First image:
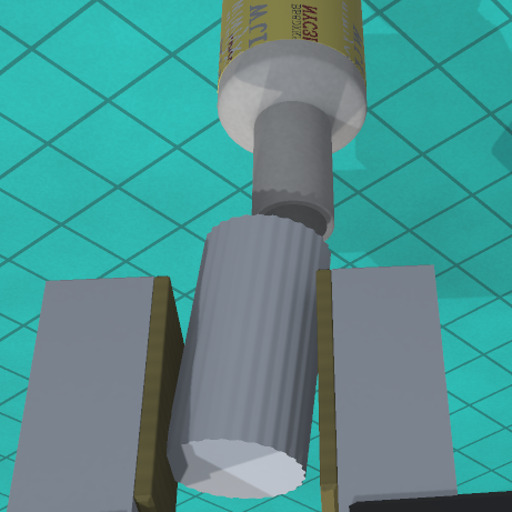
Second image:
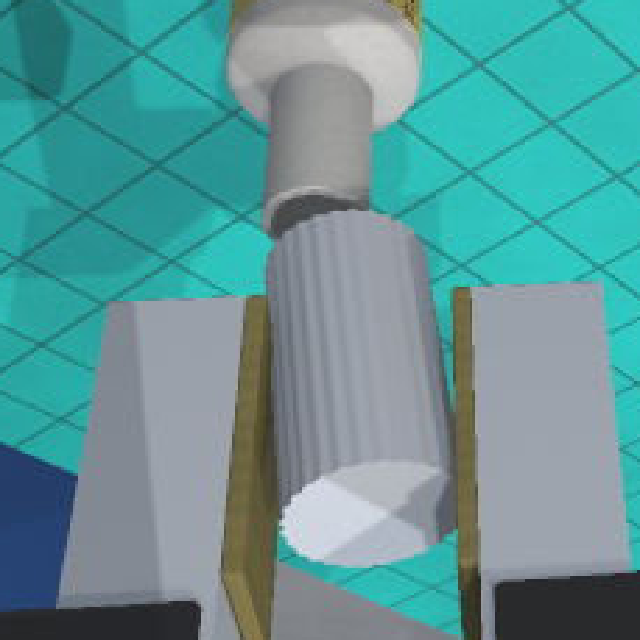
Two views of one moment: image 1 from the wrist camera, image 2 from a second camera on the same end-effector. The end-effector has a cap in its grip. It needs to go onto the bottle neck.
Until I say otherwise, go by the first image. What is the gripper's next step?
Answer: Swing the cap's tail end 7° right and 5° closer to the camera, pivoting on its leading end. Move the cap 3.1 mm right and 0.9 mm farther from the camera. Then slide it straight on.
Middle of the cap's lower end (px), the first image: (268, 251)
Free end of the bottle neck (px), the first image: (293, 226)
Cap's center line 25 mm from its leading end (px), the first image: (239, 439)
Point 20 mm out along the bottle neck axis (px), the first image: (293, 359)
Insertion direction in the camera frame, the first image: [-0.10, -0.75, 0.65]
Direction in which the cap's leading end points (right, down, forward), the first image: [0.03, -0.79, 0.61]
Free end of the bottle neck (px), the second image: (315, 223)
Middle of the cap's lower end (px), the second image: (346, 266)
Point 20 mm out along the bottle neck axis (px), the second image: (305, 394)
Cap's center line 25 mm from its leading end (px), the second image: (371, 479)
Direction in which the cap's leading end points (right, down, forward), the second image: [-0.22, -0.69, 0.69]
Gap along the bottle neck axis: 4.7 mm
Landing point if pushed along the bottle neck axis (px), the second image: (347, 229)
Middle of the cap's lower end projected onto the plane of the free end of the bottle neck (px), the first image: (268, 222)
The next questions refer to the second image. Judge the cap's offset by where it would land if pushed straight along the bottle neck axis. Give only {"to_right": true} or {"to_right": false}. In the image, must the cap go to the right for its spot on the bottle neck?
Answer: {"to_right": false}
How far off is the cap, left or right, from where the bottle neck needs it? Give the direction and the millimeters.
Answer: 3.1 mm right
